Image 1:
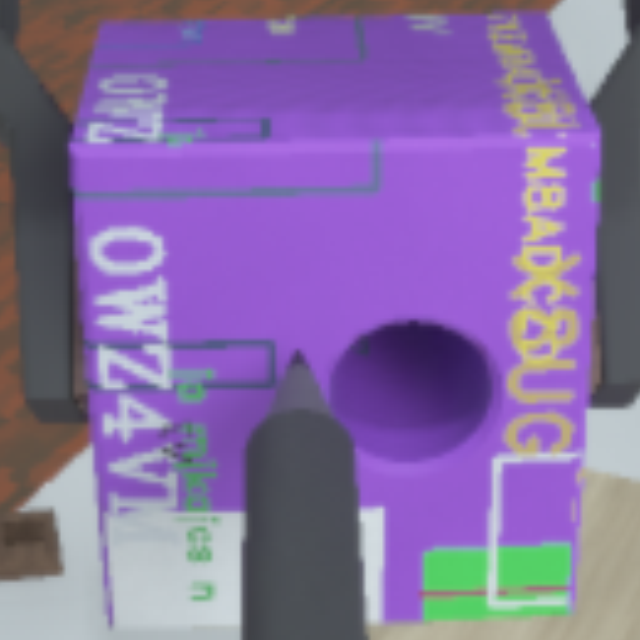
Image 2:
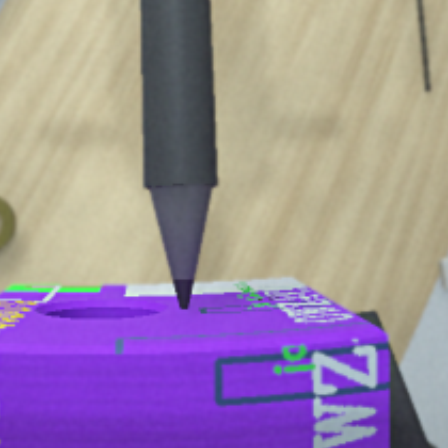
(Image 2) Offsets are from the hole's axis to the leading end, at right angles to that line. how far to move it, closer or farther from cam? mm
farther, 5.0 mm

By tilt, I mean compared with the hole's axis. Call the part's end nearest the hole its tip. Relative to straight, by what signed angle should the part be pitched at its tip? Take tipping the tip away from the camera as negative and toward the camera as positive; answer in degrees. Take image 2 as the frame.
-4.1°

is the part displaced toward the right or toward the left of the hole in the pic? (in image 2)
toward the right
